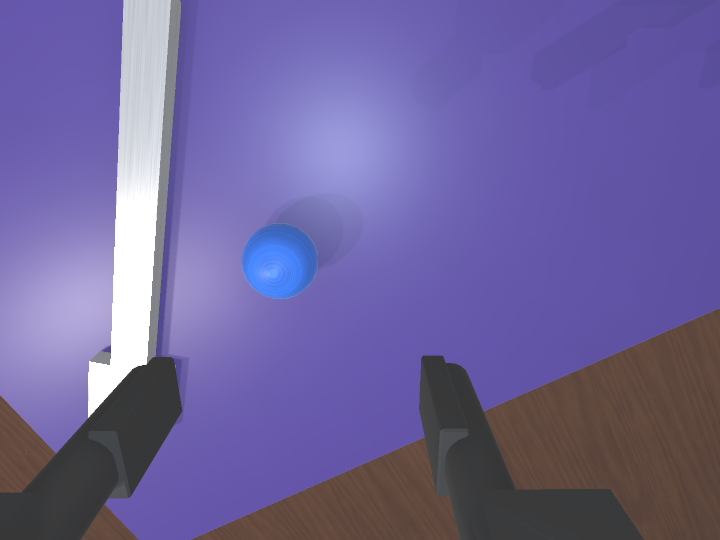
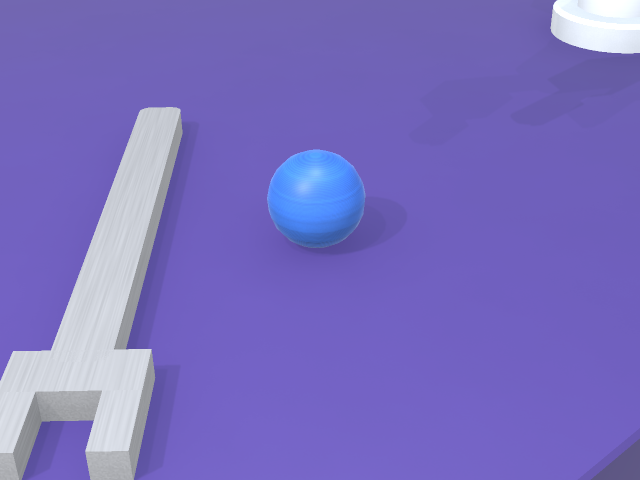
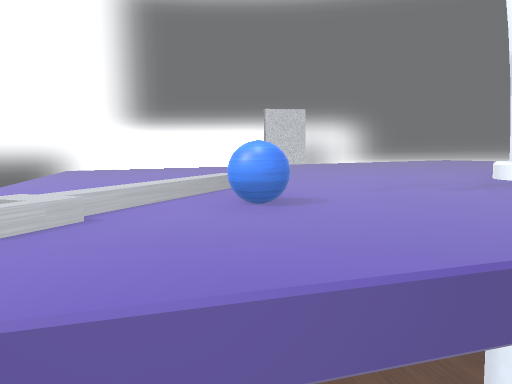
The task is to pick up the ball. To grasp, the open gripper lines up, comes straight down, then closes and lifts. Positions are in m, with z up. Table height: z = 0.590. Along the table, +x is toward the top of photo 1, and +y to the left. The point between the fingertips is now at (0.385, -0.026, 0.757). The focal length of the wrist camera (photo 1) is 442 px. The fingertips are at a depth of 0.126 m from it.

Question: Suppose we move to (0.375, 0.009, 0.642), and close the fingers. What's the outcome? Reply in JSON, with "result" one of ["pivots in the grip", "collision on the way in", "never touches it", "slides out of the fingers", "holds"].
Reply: {"result": "never touches it"}

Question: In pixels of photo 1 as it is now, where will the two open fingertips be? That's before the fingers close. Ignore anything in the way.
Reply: (199, 277) and (327, 276)

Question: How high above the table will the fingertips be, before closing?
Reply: 0.052 m
